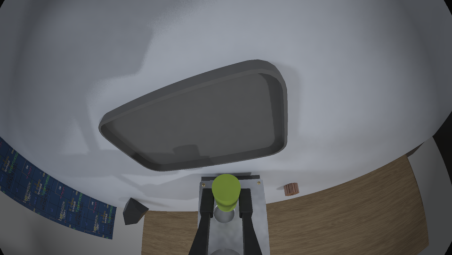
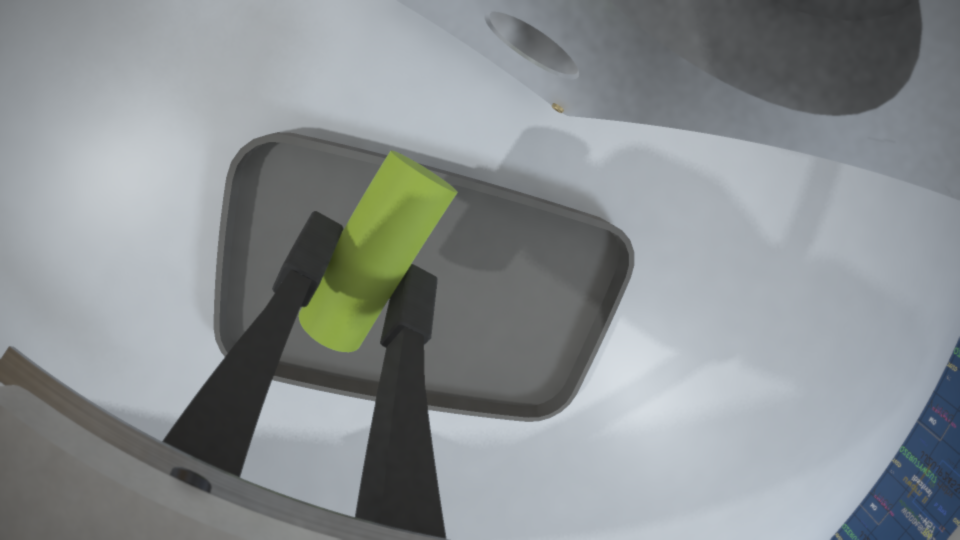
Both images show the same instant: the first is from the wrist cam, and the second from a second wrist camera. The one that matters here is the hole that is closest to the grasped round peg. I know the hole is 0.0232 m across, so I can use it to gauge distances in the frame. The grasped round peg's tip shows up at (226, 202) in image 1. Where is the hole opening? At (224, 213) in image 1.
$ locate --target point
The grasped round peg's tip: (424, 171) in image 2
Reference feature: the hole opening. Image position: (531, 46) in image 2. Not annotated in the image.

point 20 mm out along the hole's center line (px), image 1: (223, 210)
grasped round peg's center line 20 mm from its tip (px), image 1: (226, 197)
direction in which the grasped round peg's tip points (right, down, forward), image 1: [0.02, 0.62, 0.78]
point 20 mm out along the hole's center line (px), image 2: (480, 117)
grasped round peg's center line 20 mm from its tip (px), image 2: (380, 242)
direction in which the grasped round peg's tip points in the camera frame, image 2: [0.56, -0.80, -0.21]
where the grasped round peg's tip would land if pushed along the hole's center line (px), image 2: (513, 41)
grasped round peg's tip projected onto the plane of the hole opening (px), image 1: (226, 208)
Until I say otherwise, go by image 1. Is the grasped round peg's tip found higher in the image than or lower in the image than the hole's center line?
higher
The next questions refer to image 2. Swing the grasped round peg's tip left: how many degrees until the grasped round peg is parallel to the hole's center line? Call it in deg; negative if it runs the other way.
0
